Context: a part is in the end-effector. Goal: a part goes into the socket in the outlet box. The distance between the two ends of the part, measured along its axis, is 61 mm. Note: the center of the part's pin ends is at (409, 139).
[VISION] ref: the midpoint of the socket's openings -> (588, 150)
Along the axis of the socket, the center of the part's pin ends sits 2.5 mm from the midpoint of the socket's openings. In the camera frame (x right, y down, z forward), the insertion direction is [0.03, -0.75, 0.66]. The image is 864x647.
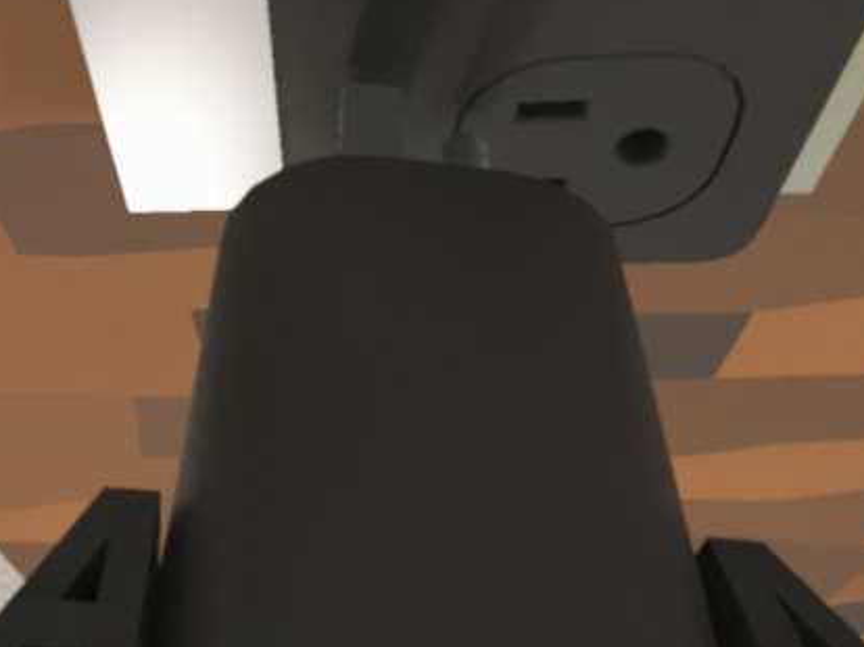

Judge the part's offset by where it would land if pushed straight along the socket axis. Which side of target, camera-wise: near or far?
Near.

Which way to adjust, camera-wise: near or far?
Far.

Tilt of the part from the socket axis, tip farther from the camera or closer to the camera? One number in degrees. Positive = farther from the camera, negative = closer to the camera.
7

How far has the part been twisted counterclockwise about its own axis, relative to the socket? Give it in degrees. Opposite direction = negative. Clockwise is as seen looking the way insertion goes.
-8

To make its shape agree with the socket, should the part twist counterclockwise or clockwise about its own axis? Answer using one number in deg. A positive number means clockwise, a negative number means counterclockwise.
-8

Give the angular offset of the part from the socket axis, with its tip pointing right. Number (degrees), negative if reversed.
2

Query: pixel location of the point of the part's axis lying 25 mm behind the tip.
(414, 319)

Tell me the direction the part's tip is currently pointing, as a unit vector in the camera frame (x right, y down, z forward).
[0.11, -0.67, 0.73]

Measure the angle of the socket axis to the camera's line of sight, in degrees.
49
